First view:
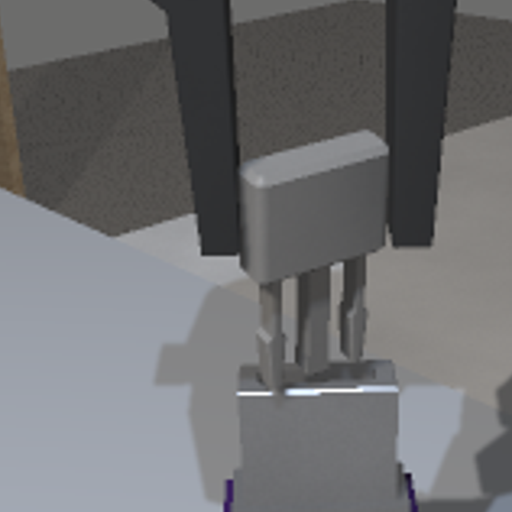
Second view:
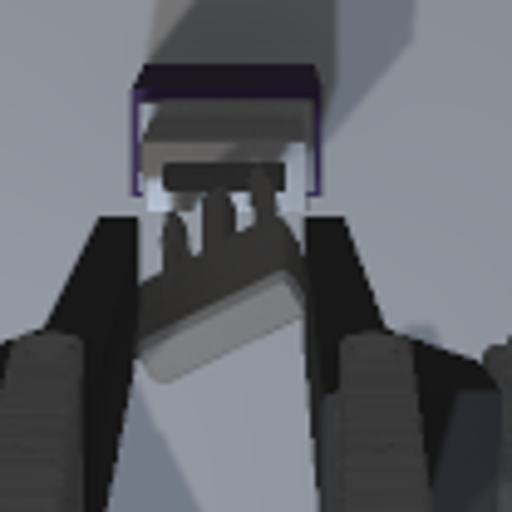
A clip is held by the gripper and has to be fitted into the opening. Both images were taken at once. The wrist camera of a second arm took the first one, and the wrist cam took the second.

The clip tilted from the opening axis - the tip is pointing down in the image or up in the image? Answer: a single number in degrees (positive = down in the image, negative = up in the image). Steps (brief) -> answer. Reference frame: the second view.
Tip at (218, 199)
30 mm back along its center line: (221, 305)
If it were straight, that would be at (213, 261)
The difference has a component of 45.4 px down in the image
At about 7.7 px/mm, that's 45.4 / 7.7 = 5.9 mm
Its tail end leans asin(5.9 / 30) = 11° that way, so its tip points up in the image
Answer: -11
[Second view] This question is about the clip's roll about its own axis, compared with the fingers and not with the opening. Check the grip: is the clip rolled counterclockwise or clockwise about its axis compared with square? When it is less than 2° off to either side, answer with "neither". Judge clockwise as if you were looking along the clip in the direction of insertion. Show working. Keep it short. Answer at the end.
Across its tip, its midline runs from (171, 223) to (266, 175)
Square in the fingers, that would run from (164, 200) to (272, 198)
So it's rolled about 28° counterclockwise
Answer: Counterclockwise
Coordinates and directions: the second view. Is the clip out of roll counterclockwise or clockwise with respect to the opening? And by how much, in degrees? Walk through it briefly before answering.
Across its tip, its midline runs from (171, 223) to (266, 175)
Matched to the opening, that would run from (164, 200) to (272, 199)
So it's rolled about 29° counterclockwise
Answer: Counterclockwise, 29°
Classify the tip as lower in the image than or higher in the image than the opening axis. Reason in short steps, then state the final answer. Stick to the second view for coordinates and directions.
Tip at (218, 199), opening at (224, 177)
Gap along the axis ≈ 2.6 mm
Pushed straight in, it lands at (219, 195)
Its miss has a component of 18.0 px down in the image
Scale that way ≈ 6.47 px/mm
Offset = 18.0 / 6.47 = 2.8 mm
Answer: Lower
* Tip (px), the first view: (311, 368)
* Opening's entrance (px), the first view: (316, 375)
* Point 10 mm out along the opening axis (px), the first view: (315, 317)
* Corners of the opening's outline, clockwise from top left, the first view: (258, 371), (374, 367), (376, 379), (257, 384)
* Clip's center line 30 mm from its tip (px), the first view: (314, 194)
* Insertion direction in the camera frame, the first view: [0.04, 0.85, 0.52]
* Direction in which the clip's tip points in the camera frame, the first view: [0.01, 0.73, 0.68]
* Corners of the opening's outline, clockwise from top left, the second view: (162, 161), (286, 161), (286, 192), (162, 192)
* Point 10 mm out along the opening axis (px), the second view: (223, 194)
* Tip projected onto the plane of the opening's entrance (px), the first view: (312, 383)
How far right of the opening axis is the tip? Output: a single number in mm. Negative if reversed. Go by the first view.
-0.7
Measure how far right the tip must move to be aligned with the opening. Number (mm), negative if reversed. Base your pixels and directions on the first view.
0.7
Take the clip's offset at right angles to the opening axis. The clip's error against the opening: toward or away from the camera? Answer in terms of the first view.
Toward
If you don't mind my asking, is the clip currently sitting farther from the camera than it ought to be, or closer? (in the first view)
closer
